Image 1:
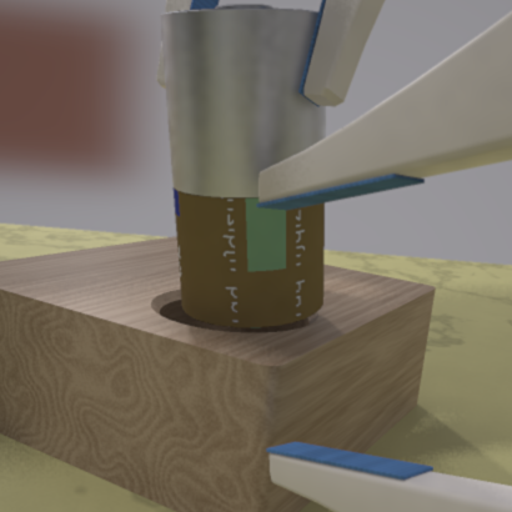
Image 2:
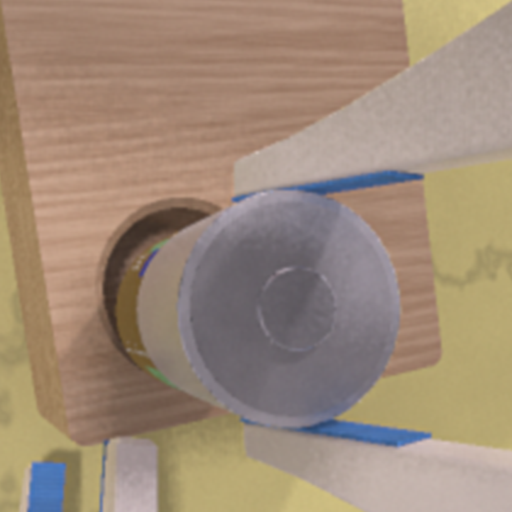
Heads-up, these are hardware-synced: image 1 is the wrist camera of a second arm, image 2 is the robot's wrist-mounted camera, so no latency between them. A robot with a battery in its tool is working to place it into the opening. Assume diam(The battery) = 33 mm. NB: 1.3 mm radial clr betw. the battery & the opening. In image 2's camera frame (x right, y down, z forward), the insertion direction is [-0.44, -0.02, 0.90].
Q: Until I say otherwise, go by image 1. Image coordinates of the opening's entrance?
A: (235, 307)
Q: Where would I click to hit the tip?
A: (253, 302)
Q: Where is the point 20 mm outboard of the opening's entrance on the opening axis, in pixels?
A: (241, 223)
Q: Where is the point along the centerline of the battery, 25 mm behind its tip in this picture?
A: (249, 195)
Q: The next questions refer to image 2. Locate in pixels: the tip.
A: (193, 311)
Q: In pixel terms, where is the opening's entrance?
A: (186, 289)
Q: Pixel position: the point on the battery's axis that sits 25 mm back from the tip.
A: (225, 310)
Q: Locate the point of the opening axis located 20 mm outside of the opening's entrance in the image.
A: (223, 287)
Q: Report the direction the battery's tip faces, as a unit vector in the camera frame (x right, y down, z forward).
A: [-0.32, 0.00, 0.95]
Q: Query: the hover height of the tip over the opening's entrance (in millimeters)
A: 2.1
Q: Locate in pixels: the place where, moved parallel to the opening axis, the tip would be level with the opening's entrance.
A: (190, 311)
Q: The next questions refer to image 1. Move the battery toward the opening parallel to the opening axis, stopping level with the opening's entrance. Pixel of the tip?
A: (252, 311)
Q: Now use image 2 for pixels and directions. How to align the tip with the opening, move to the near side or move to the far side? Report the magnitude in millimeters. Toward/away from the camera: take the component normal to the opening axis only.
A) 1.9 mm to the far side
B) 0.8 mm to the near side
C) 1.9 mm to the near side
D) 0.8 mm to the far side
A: B
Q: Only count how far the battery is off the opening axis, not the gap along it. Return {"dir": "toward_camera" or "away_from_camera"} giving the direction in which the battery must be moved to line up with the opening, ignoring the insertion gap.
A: {"dir": "toward_camera"}
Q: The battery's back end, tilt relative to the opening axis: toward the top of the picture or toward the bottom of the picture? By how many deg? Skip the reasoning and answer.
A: 1 degree up
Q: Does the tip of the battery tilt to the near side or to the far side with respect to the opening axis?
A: Far side
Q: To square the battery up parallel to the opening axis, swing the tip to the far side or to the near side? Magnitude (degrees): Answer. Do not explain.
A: 7 degrees to the near side
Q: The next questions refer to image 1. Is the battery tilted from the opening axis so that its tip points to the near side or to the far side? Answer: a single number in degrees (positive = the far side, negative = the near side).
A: 5
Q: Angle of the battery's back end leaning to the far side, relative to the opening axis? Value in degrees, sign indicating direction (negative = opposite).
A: -5
